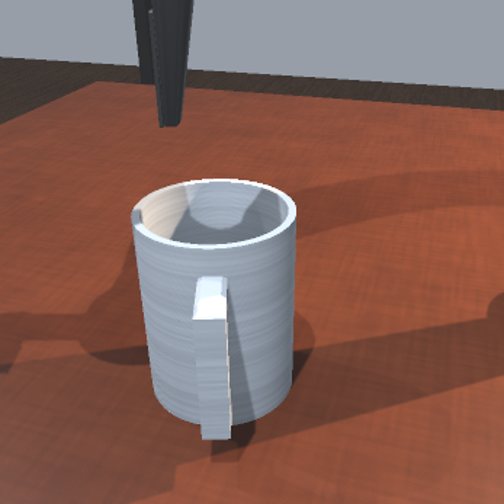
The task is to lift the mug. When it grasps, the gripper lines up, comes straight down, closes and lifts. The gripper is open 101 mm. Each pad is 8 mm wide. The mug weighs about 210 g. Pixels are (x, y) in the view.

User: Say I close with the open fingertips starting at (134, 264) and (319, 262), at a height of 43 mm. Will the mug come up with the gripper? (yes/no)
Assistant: no
